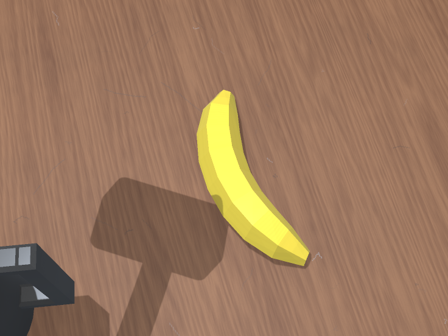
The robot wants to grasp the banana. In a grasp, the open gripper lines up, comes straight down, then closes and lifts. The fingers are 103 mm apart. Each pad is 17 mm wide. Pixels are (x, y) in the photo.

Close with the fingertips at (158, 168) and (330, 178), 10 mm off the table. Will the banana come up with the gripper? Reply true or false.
true
